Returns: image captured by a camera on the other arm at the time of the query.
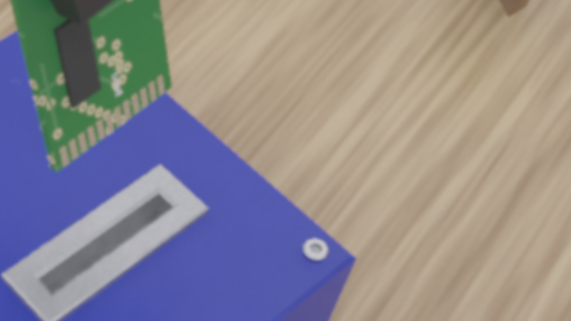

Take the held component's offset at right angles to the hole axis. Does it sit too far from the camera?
Yes.

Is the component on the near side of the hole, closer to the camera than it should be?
No

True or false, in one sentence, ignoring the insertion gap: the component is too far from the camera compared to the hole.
True, it is too far from the camera.

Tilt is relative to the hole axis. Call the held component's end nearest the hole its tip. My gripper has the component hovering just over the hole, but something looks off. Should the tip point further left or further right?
Further left.

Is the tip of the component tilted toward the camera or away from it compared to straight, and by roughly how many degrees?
Toward the camera, 13°

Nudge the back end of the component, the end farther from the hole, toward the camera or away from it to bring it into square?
Toward the camera

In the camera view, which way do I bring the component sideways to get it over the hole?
To the right

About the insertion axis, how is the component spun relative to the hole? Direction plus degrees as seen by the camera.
CCW 4°
